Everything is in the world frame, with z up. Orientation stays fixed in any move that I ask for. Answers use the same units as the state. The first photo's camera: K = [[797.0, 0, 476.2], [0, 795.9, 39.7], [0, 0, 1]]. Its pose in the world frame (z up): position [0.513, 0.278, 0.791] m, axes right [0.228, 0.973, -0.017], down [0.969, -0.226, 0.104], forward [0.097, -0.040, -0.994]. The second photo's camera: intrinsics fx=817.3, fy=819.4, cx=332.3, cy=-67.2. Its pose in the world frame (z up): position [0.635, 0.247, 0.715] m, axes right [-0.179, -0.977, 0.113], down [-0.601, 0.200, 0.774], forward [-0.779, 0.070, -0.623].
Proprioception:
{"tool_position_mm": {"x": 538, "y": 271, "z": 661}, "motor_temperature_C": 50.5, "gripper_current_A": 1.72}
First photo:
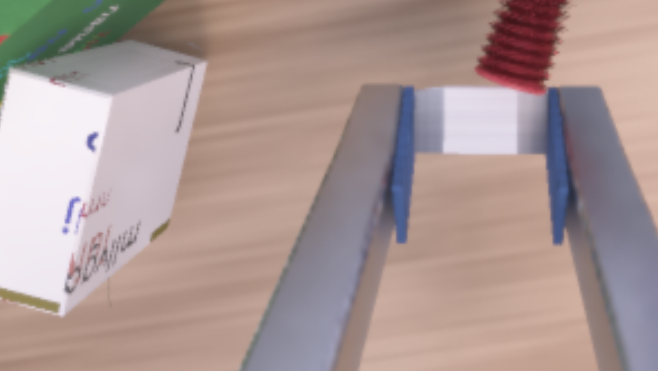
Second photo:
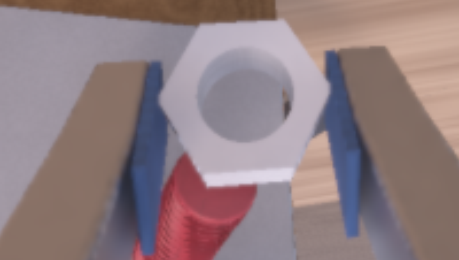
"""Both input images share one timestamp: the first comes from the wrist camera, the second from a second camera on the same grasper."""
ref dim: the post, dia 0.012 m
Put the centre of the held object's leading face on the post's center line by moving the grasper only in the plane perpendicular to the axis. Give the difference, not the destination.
{"x": 2, "y": 3, "z": 8}
